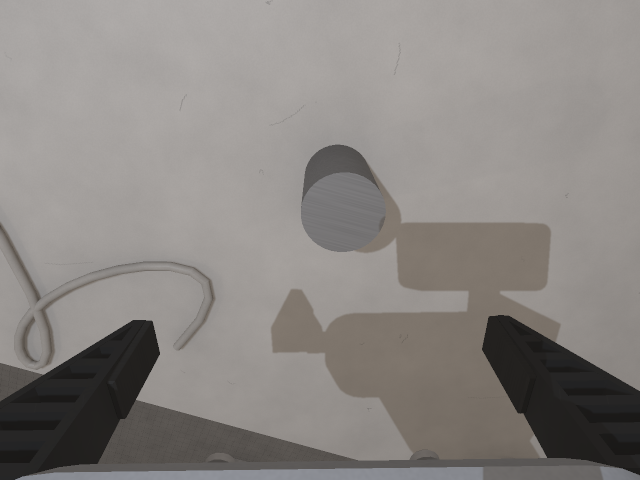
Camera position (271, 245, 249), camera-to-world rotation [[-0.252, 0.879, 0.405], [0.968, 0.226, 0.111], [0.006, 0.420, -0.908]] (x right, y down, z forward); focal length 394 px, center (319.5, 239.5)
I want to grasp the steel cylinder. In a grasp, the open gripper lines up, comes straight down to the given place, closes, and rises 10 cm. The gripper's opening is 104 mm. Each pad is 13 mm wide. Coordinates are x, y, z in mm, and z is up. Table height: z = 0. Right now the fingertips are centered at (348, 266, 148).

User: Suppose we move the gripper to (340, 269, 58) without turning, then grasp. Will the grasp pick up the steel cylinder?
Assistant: Yes.

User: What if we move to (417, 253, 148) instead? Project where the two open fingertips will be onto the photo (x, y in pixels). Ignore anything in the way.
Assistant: (109, 469) and (379, 465)

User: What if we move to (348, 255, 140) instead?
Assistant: (134, 315) and (446, 311)

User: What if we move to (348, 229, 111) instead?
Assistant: (98, 257) and (363, 254)

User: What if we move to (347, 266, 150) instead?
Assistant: (154, 338) and (488, 334)

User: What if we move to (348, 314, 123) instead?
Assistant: (307, 321) and (575, 317)

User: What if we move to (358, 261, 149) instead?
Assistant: (138, 359) and (461, 355)

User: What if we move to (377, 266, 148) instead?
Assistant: (150, 402) and (449, 398)
